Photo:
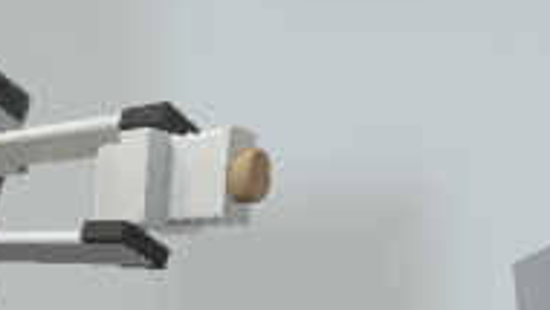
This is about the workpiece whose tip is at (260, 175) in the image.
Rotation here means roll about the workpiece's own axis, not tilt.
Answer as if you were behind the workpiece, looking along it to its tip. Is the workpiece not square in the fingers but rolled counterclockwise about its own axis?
no
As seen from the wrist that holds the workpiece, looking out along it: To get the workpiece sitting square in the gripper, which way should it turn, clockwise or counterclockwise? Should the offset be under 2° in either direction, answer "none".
counterclockwise
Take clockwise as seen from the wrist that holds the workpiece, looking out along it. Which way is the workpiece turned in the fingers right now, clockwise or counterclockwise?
clockwise
